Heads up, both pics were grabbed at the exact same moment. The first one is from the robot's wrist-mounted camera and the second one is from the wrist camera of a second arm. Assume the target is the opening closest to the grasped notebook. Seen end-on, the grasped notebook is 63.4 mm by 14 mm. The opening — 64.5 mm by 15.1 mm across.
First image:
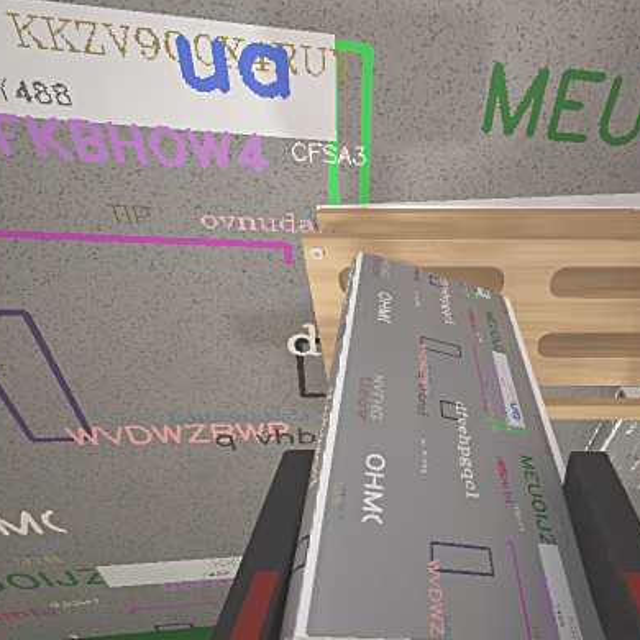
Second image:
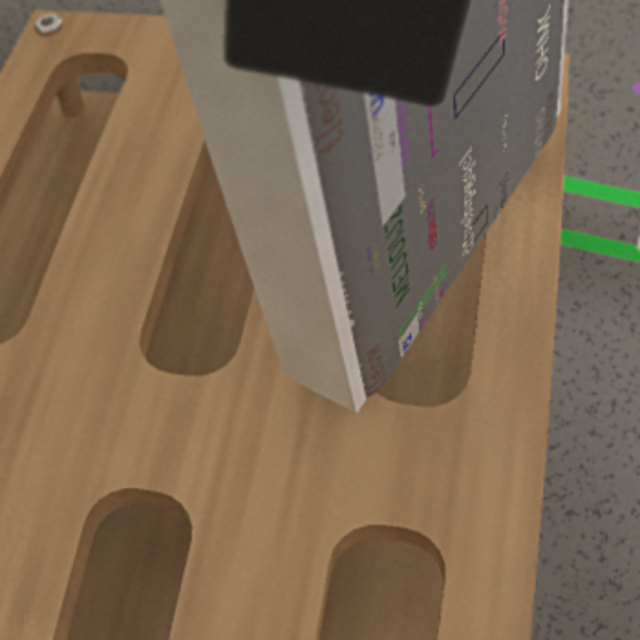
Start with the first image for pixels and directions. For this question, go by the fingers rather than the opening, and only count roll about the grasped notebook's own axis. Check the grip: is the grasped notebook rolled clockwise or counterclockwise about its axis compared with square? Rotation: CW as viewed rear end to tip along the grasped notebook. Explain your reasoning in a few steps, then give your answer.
Across its tip, its midline runs from (351, 263) to (501, 308)
Square in the fingers, that would run from (347, 290) to (511, 285)
So it's rolled about 23° clockwise
So: Clockwise
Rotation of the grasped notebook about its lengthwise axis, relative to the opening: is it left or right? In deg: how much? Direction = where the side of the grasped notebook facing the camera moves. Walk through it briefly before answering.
Across its tip, its midline runs from (351, 263) to (501, 308)
Matched to the opening, that would run from (347, 289) to (511, 285)
So it's rolled about 23° right
So: 23° right
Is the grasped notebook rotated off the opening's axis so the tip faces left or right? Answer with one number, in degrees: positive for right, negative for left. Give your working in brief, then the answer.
Tip at (430, 287)
50 mm back along its center line: (440, 406)
If it were straight, that would be at (431, 397)
The difference has a component of 9.3 px right
At about 3.63 px/mm, that's 9.3 / 3.63 = 2.6 mm
Its rear end leans asin(2.6 / 50) = 3° that way, so its tip points left
So: -3
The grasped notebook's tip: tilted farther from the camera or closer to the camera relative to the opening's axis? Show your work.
Tip at (430, 287)
50 mm back along its center line: (440, 406)
If it were straight, that would be at (431, 397)
The difference has a component of 9.4 px farther from the camera
At about 2.38 px/mm, that's 9.4 / 2.38 = 3.9 mm
Its rear end leans asin(3.9 / 50) = 4° that way, so its tip points closer to the camera
So: Closer
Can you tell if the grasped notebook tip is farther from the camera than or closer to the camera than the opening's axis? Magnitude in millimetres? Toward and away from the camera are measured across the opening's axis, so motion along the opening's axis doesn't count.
0.3 mm farther
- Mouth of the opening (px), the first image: (421, 282)
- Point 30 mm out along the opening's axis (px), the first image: (420, 336)
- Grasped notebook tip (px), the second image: (434, 230)
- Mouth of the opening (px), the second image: (438, 225)
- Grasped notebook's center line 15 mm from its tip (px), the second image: (430, 167)
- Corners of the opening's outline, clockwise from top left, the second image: (416, 79), (502, 89), (465, 411), (357, 398)
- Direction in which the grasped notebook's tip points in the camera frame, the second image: [0.06, 0.50, 0.86]
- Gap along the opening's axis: 3.0 mm
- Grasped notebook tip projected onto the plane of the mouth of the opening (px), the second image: (434, 242)
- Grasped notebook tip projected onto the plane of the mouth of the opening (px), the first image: (430, 283)
